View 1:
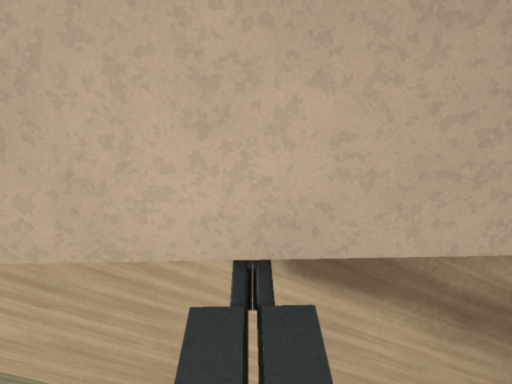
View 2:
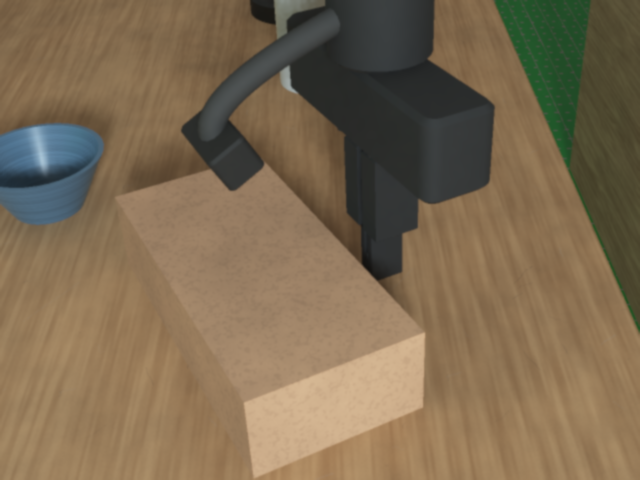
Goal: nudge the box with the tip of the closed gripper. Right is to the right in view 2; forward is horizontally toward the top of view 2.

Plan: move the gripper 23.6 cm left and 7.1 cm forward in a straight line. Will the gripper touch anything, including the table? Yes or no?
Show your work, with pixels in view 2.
Path of the gripper's tip: (382, 273) to (30, 222)
Height above the table: 1.0 cm to 1.0 cm
After 2.7 cm, a finger hits the box at (330, 236).
Answer: Yes
